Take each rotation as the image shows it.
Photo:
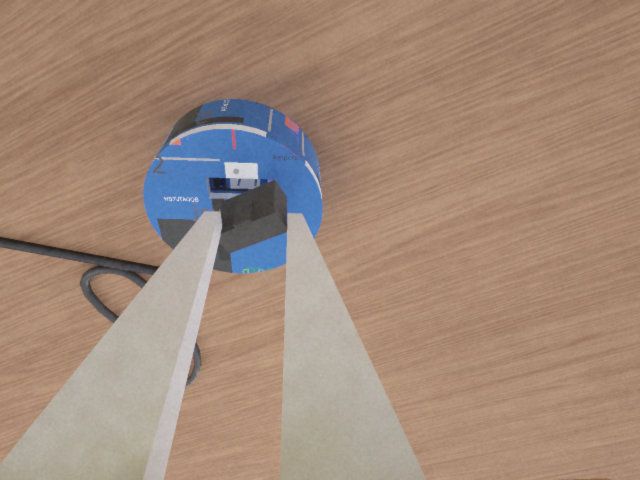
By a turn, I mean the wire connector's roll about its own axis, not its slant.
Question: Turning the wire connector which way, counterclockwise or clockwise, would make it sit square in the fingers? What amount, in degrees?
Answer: clockwise, 28 deg
